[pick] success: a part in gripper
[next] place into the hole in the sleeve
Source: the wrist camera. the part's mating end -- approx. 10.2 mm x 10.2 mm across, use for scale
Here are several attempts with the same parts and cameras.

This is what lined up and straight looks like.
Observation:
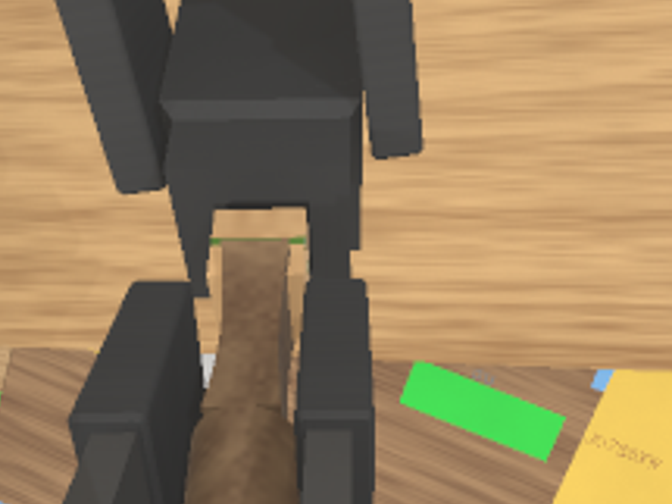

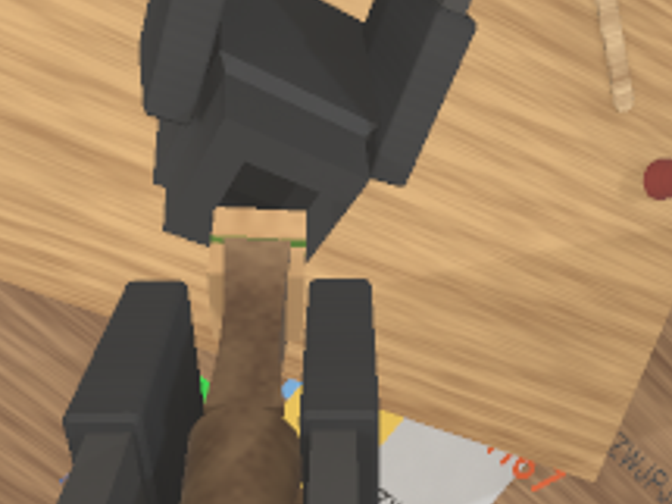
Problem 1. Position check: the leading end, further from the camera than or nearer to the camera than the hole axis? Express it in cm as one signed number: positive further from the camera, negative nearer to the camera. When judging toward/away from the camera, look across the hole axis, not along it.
-0.54

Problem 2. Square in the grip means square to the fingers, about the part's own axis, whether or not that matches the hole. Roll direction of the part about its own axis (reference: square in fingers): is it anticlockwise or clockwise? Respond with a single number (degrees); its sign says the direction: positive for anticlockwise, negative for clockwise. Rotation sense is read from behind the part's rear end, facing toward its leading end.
-5

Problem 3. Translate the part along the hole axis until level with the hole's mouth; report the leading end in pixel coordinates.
(260,173)

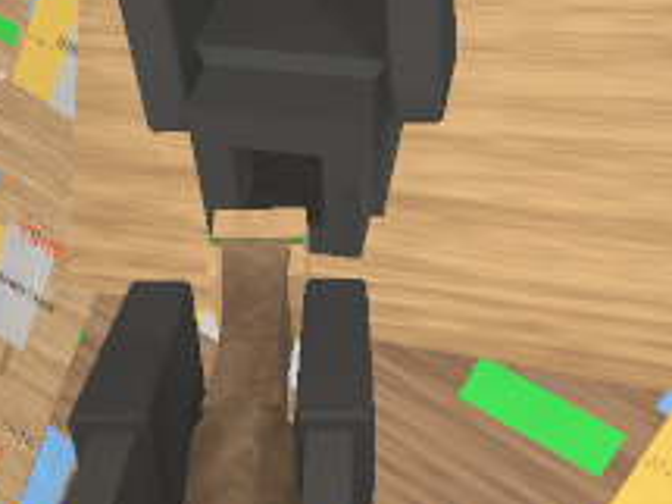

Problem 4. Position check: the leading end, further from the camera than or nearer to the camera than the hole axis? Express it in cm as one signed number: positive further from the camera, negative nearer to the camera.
0.16

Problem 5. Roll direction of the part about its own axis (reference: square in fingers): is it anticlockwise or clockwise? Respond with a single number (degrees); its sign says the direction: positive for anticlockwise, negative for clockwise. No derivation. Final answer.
0

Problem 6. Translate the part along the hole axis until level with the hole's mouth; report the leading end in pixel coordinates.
(278,199)

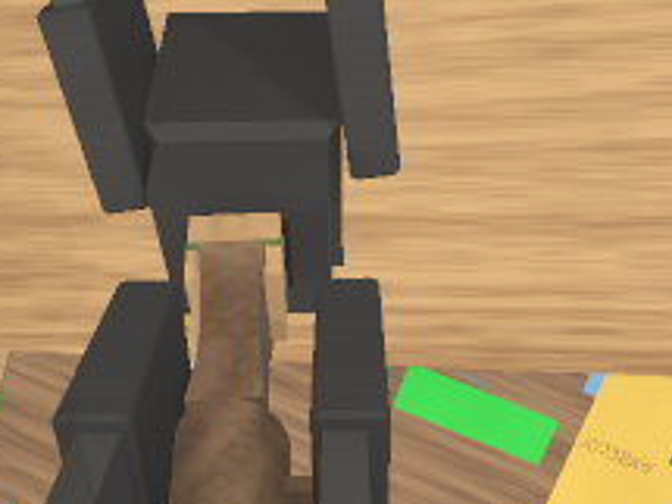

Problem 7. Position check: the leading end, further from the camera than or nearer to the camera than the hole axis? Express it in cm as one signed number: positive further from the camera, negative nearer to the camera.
-0.19

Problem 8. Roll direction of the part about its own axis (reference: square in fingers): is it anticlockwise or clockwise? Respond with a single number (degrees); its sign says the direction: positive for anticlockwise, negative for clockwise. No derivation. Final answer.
0

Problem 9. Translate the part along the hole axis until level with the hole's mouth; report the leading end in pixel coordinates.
(240,243)

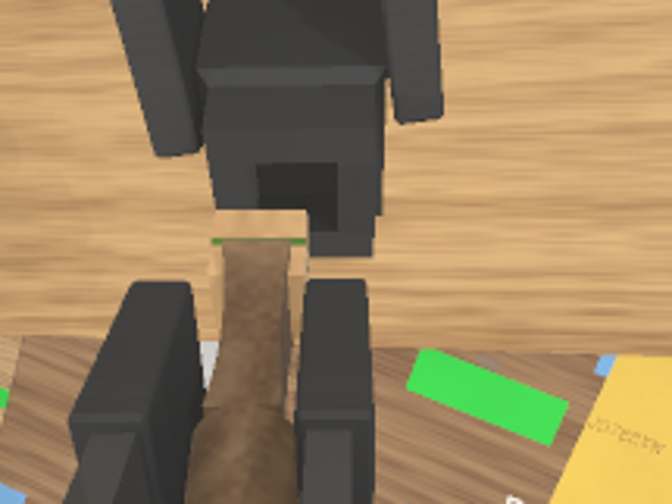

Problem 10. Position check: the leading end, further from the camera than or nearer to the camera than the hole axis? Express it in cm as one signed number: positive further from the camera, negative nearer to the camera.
-0.08

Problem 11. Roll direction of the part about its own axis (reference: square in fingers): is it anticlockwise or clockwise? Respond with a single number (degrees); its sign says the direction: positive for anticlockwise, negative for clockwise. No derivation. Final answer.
-1

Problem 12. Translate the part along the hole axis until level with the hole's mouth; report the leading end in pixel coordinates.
(268,192)

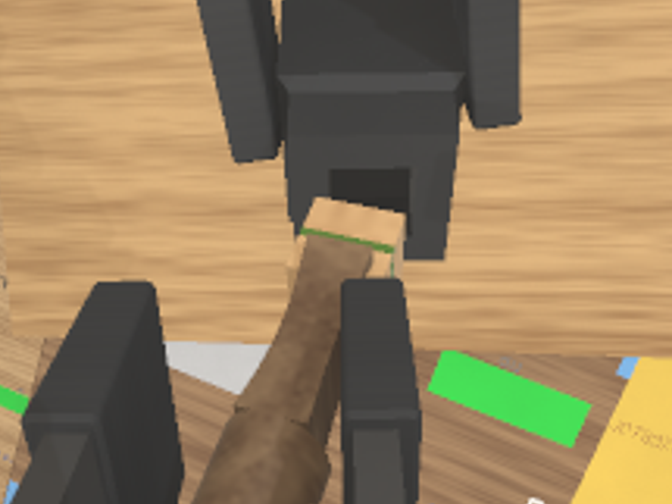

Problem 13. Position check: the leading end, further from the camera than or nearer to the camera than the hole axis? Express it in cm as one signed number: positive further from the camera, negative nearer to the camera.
-0.41

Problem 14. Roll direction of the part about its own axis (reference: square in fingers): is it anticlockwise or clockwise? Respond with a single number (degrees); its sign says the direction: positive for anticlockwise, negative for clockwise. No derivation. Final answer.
1

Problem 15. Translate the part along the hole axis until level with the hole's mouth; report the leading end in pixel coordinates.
(359,177)
